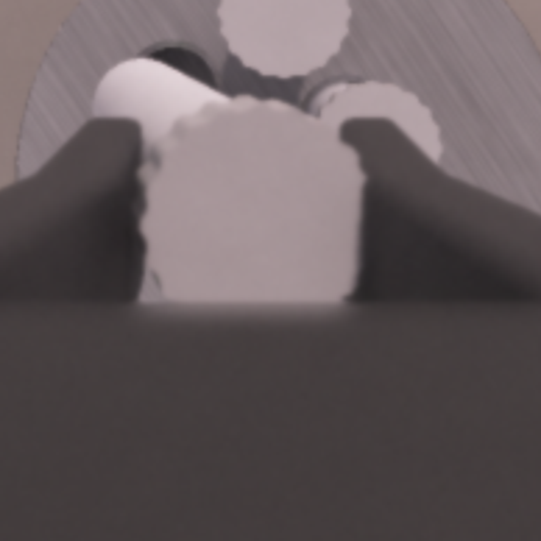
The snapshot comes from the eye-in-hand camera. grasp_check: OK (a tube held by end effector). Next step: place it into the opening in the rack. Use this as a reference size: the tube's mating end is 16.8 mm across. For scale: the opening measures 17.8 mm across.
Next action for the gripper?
Tilt the tube's back end 10° left and 2° up in the image, pivoting on its tip. Move the tube 3.1 mm right and 1.5 mm up in the image. Then guide it straight in.
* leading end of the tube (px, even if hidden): (141, 106)
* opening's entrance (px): (173, 89)
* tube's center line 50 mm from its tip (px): (174, 139)
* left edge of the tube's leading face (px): (97, 107)
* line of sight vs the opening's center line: 4°
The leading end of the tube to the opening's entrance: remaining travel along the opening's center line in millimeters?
Unclear when looking along the axis: probably 29 to 56 mm. A look from the side would help.
